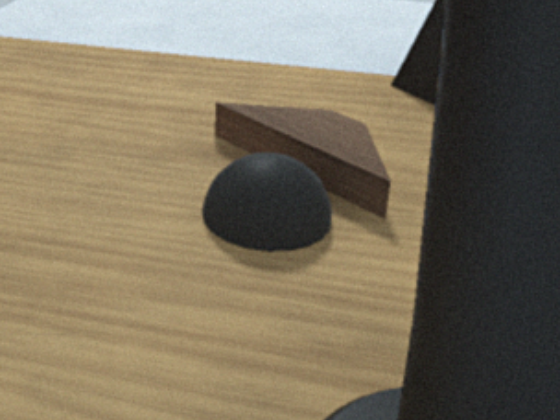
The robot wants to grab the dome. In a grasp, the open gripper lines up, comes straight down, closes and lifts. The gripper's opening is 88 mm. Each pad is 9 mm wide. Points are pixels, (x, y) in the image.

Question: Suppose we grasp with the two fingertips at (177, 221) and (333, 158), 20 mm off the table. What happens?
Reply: It slips out of the fingers as they lift.
